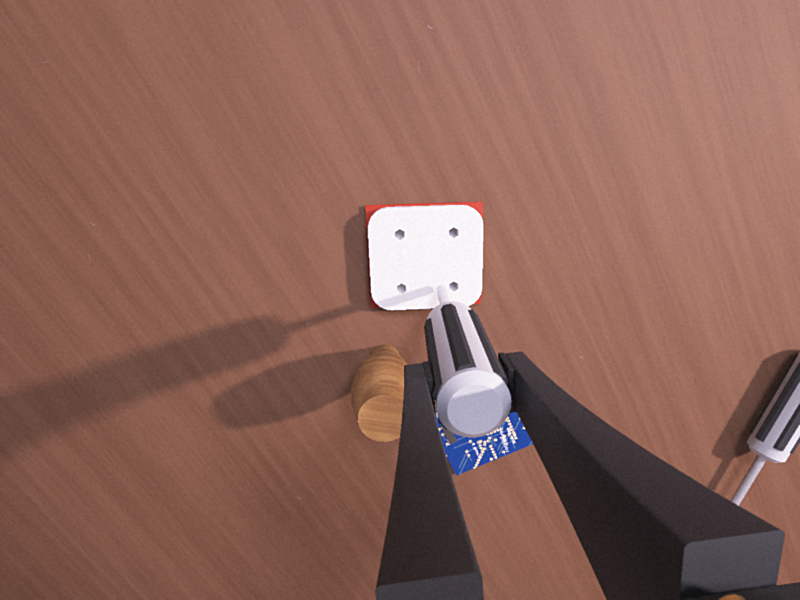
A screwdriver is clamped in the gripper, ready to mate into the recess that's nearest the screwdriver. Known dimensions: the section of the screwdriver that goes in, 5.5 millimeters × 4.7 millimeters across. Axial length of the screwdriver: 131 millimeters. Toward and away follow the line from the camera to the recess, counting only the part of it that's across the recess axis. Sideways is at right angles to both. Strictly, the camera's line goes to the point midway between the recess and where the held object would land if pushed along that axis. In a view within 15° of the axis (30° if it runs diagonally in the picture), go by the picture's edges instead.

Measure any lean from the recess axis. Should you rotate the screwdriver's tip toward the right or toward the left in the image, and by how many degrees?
Toward the left, 2°
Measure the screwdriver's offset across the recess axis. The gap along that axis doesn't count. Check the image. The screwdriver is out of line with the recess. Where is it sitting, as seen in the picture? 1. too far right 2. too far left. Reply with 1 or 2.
2
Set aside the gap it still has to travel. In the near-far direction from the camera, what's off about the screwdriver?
It's too near the camera.
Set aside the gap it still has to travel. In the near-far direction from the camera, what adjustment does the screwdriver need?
Move it farther from the camera.
